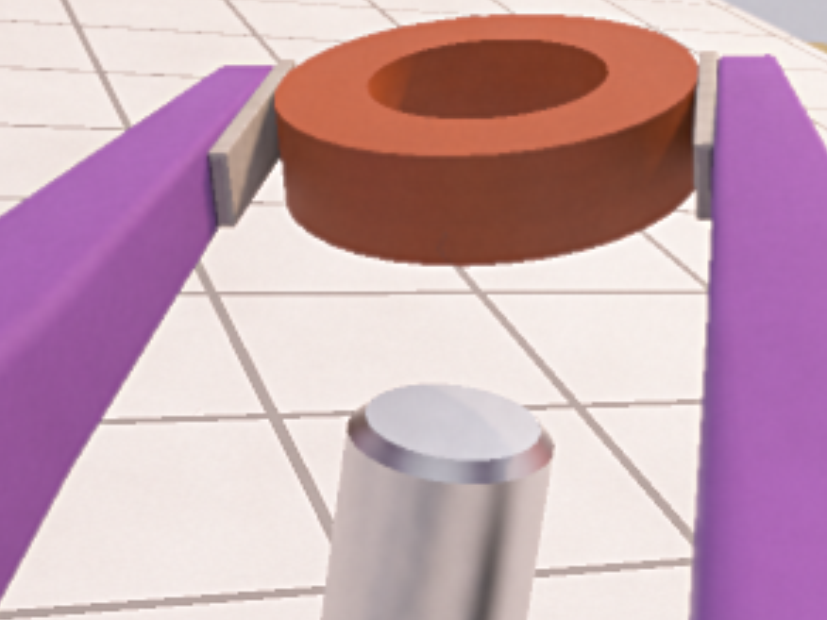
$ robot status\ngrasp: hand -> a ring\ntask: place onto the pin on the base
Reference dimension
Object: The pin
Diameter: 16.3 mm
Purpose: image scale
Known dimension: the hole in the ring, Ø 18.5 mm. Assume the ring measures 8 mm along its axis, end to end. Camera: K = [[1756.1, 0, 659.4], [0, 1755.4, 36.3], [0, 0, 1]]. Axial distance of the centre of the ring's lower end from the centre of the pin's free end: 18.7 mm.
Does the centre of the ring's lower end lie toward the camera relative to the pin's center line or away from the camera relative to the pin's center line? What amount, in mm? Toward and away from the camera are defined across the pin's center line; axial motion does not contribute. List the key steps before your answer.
Lower end at [495, 178], pin at [453, 420]
Gap along the axis ≈ 18.7 mm
Pushed straight on, it lands at [462, 400]
Its miss has a component of 21.1 px away from the camera
Scale that way ≈ 5.23 px/mm
Offset = 21.1 / 5.23 = 4.0 mm
=> away, 4.0 mm

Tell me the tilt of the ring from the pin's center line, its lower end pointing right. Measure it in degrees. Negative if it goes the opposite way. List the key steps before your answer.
Lower end at [495, 178]
10 mm back along its center line: [487, 58]
If it were straight, that would be at [513, 55]
The difference has a component of 26.1 px left
At about 13.02 px/mm, that's 26.1 / 13.02 = 2.0 mm
Its top leans asin(2.0 / 10) = 12° that way, so its lower end points right
=> +12

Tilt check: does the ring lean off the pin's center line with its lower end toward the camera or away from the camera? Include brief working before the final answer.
If it were straight, the ring would be seen about 74° from end-on
It's seen about 68° from end-on
Its top leans 74 - 68 = 6° toward the camera, so its lower end points away from the camera
=> away
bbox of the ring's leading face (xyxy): [285, 106, 701, 268]
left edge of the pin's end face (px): [366, 408]
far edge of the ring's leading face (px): [501, 107]
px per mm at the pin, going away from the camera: 5.4
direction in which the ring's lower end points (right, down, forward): [0.04, 0.95, 0.31]
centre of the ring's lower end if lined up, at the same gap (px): [487, 192]
